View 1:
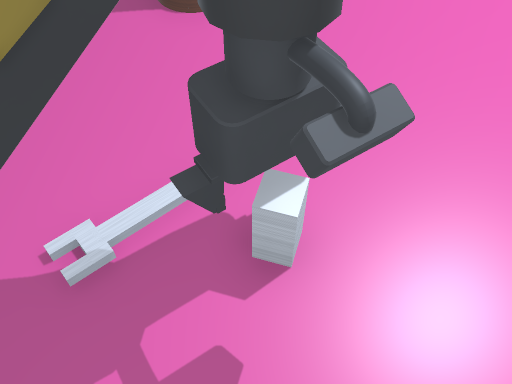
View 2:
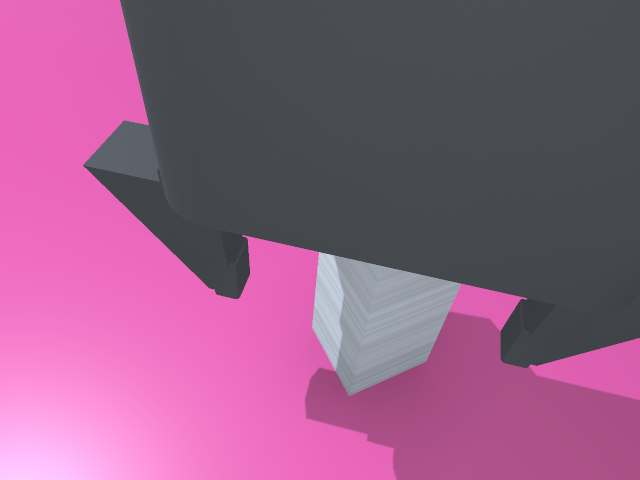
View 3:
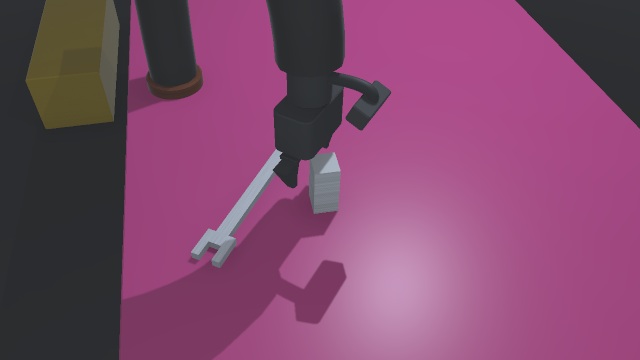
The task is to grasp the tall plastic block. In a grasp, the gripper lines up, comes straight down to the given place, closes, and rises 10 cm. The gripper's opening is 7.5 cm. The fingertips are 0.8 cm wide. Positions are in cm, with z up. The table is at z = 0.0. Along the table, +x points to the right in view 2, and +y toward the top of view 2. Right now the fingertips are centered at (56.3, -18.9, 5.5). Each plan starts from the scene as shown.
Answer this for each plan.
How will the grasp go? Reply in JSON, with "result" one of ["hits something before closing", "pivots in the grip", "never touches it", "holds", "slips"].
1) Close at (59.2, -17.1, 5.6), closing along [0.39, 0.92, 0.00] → {"result": "slips"}
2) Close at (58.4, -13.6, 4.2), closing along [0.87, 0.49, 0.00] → {"result": "hits something before closing"}
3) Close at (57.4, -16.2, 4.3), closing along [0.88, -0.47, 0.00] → {"result": "holds"}
